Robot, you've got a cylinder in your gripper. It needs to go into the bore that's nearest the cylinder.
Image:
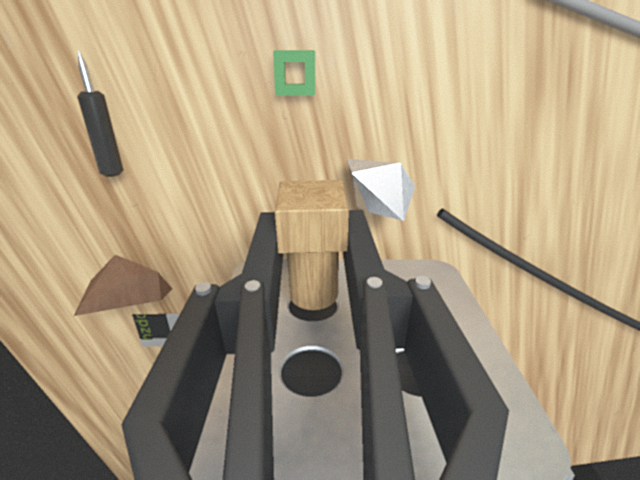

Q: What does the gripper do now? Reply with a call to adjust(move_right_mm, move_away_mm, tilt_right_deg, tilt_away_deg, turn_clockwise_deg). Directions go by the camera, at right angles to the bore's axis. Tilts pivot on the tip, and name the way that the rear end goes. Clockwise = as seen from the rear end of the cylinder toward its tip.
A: adjust(-0.6, 2.3, 1, 6, 0)
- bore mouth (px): (312, 304)
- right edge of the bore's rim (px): (337, 304)
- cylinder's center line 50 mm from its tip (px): (311, 203)
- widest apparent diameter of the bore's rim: 49 px
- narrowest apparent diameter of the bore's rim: 30 px
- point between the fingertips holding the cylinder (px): (312, 234)
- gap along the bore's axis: 7.1 mm
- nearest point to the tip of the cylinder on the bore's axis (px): (312, 292)
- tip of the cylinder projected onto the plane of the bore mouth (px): (314, 307)
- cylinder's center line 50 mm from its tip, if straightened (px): (313, 198)
